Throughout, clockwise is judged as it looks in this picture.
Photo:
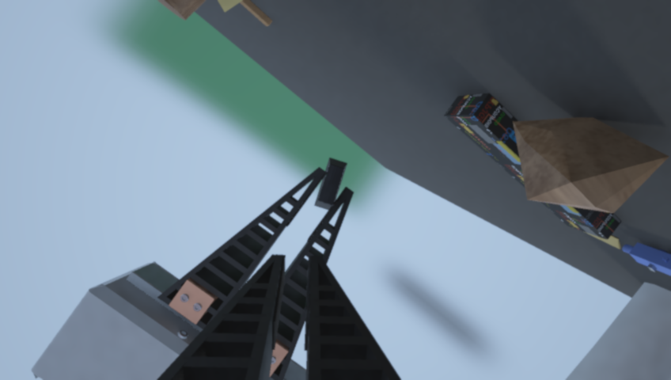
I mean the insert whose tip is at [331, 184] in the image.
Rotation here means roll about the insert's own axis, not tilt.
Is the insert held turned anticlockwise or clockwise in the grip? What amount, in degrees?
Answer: anticlockwise, 18.3°

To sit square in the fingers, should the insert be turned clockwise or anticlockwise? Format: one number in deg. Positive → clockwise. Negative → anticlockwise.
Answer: 18.3
